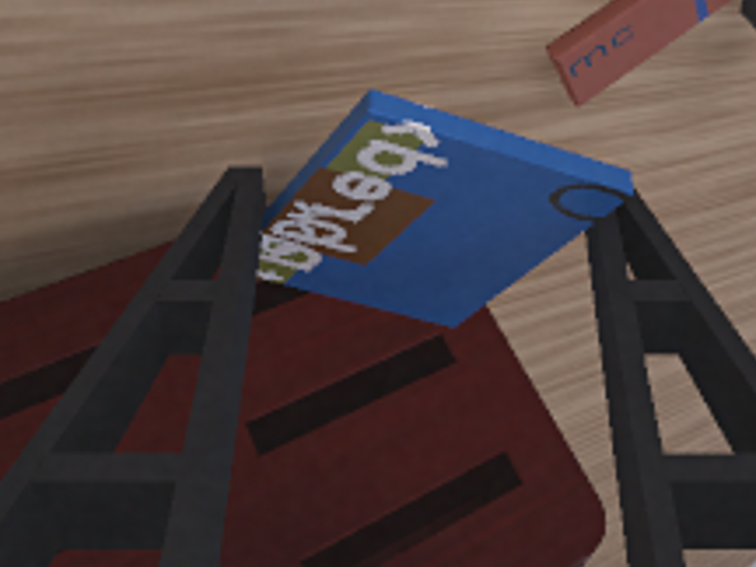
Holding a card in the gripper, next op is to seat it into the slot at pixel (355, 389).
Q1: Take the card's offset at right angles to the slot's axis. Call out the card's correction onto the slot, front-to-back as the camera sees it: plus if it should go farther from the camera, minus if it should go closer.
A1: +5 mm

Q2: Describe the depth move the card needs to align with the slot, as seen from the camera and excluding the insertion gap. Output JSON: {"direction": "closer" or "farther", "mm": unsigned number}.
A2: {"direction": "farther", "mm": 5}

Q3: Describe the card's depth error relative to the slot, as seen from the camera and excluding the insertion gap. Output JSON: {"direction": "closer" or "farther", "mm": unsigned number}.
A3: {"direction": "closer", "mm": 5}

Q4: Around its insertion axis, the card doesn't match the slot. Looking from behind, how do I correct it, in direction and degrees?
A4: Counter-clockwise by 30°

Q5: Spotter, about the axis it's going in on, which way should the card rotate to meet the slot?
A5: Counterclockwise

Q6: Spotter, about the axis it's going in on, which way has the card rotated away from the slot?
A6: Clockwise

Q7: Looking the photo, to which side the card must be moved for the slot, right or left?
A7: Right

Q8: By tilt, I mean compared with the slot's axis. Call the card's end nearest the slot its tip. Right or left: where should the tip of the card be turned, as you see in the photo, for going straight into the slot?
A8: right

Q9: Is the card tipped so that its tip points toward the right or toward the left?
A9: Its tip points toward the left.

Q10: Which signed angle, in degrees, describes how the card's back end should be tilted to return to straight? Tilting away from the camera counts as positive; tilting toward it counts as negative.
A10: +3°
